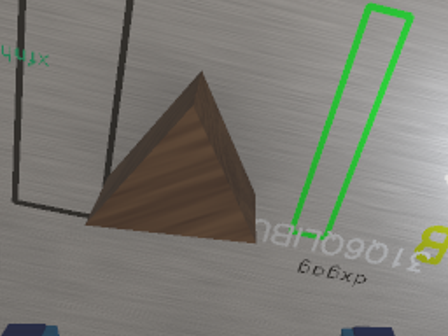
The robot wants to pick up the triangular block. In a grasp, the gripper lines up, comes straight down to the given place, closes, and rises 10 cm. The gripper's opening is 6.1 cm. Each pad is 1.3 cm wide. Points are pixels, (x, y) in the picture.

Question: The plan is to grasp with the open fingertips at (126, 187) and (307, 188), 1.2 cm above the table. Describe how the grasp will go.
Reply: A finger hits the triangular block on the way in.
